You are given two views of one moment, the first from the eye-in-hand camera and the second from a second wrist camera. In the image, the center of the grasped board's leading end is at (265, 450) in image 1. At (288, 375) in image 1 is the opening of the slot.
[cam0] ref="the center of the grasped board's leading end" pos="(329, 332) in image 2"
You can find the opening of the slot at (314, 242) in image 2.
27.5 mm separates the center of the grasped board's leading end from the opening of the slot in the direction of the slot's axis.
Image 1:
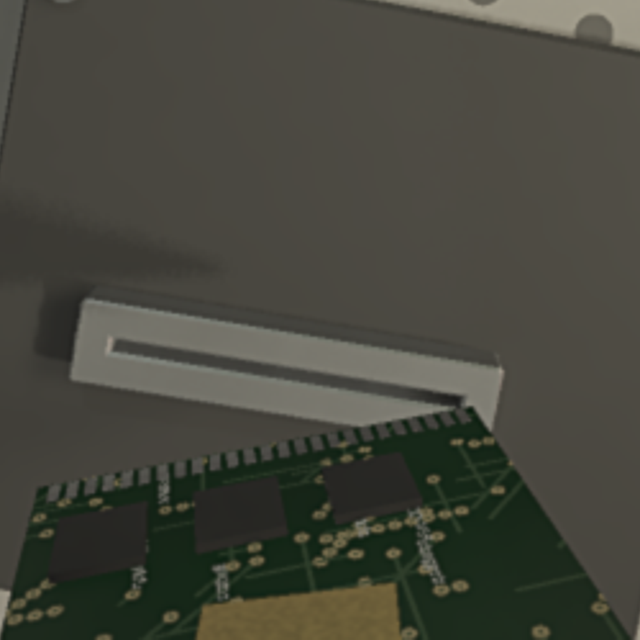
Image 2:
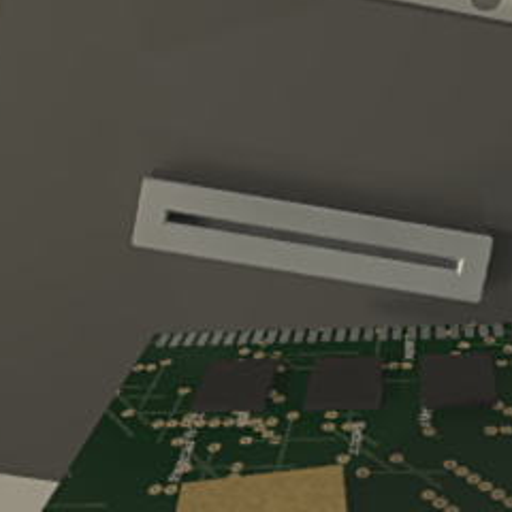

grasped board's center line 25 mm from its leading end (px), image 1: (288, 571)
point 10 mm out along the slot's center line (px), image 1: (284, 407)
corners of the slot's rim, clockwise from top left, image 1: (114, 340), (461, 397), (458, 410), (111, 353)
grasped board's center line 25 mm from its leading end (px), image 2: (303, 441)
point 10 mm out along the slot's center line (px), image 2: (316, 264)
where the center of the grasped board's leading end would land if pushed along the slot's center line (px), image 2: (323, 258)
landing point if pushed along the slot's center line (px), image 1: (278, 356)
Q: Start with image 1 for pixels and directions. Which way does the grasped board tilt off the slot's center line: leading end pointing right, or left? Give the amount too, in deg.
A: left, 9°
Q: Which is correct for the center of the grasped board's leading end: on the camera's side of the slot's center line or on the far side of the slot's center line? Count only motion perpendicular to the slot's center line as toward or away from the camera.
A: camera's side
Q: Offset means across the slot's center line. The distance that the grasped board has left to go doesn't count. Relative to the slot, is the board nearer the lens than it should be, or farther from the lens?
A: Nearer
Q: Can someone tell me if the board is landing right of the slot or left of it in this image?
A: It's landing left of it.
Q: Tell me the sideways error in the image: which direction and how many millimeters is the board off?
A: Left, 1.8 mm
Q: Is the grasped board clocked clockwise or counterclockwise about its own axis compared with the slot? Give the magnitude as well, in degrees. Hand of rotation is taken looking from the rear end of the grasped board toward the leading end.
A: counterclockwise, 16°
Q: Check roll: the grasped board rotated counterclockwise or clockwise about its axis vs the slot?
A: counterclockwise
